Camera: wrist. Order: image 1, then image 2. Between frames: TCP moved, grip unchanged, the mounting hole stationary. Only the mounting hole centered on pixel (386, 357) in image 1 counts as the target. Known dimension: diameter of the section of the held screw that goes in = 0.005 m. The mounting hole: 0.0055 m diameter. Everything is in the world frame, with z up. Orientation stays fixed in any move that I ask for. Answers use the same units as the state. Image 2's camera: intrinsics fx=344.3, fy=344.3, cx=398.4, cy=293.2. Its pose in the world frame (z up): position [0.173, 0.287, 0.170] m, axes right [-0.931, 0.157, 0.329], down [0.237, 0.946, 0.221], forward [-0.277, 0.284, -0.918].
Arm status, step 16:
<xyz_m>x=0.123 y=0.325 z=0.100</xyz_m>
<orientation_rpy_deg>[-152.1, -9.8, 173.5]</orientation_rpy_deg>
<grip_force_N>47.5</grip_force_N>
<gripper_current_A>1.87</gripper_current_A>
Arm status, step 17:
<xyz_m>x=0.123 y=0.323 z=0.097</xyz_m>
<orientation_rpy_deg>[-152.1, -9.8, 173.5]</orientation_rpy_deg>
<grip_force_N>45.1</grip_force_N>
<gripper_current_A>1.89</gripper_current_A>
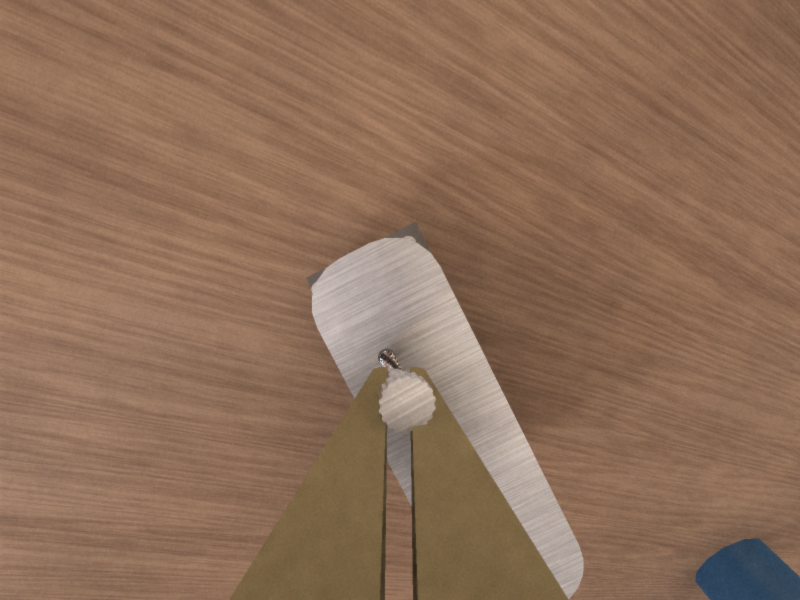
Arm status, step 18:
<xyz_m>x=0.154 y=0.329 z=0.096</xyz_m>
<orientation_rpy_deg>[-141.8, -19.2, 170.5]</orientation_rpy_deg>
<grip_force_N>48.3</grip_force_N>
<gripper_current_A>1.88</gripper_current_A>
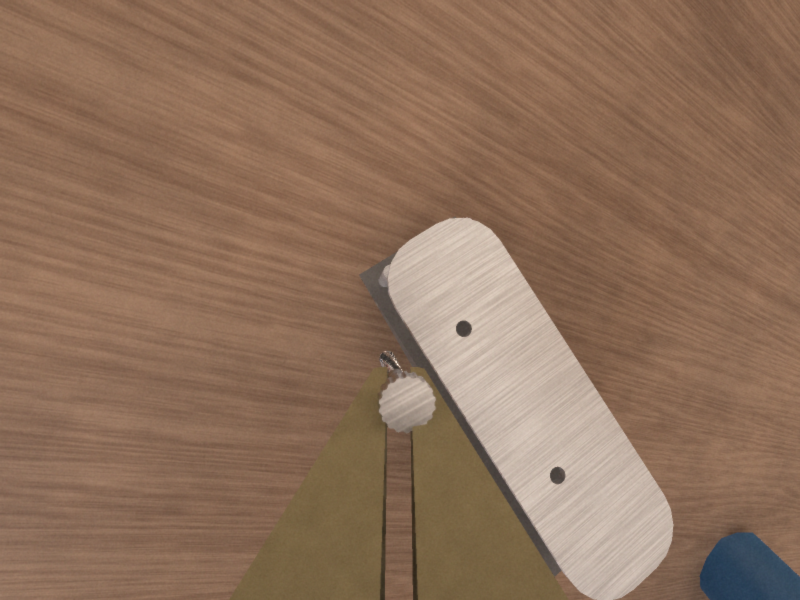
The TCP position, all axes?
x=0.154 y=0.329 z=0.096
